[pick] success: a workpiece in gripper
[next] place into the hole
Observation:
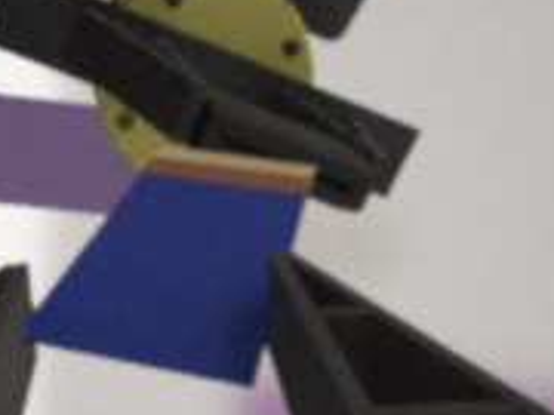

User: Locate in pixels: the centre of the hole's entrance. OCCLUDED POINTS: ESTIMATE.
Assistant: [286, 164]

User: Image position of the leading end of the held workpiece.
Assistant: [236, 158]

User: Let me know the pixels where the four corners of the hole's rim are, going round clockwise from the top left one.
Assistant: [222, 134], [351, 186], [347, 193], [219, 142]

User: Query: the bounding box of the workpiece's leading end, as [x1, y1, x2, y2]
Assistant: [162, 146, 314, 171]

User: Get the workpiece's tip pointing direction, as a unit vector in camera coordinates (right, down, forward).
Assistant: [0.29, -0.48, 0.83]

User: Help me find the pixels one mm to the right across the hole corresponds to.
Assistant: 5.9

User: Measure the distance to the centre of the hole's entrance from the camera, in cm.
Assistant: 12.9 cm

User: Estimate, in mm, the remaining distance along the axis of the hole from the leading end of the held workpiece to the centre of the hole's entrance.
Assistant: 13.6 mm

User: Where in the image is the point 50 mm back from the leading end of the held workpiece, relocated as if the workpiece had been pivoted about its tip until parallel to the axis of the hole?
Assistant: [307, 284]

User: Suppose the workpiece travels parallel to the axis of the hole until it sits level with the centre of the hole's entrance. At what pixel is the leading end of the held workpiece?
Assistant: [226, 141]

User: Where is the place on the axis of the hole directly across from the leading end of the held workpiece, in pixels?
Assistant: [302, 184]

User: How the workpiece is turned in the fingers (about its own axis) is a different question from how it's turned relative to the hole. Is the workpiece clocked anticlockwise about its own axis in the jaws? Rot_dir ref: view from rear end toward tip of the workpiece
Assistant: no

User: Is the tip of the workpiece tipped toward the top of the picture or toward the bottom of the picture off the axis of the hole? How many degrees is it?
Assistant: up, 10°

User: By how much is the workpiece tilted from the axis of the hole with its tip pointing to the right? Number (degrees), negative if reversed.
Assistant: 18

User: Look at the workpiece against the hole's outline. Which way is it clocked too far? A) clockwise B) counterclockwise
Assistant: B

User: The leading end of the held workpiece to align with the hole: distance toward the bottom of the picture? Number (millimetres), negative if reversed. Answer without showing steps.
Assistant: 4.0

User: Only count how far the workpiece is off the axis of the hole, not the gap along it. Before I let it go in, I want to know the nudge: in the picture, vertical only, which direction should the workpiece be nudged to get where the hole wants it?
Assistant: Down

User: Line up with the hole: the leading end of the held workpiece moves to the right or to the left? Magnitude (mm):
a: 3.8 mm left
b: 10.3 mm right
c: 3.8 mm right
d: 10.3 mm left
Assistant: b

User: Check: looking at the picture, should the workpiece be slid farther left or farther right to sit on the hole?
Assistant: Farther right
